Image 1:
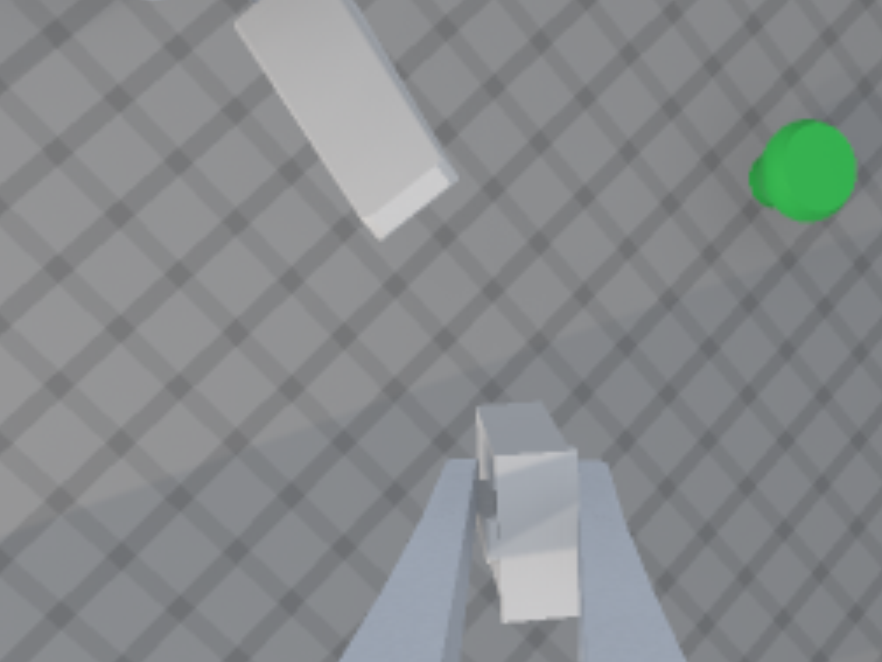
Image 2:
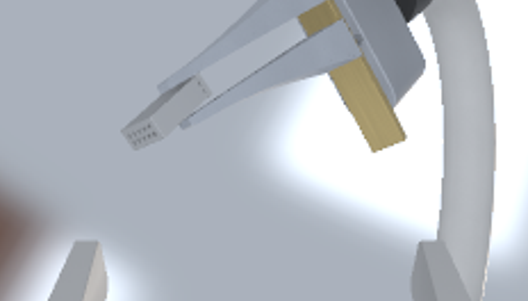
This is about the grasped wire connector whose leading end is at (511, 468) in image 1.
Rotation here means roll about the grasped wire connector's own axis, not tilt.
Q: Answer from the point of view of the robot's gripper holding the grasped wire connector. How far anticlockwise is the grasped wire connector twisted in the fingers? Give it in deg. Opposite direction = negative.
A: 2.9
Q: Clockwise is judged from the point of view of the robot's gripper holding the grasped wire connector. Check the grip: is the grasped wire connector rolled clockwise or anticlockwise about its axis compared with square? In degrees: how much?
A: anticlockwise, 2.9°
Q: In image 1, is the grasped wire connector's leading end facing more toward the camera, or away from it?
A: away
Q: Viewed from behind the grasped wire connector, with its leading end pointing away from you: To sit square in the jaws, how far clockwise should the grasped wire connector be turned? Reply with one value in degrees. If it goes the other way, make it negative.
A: 2.9
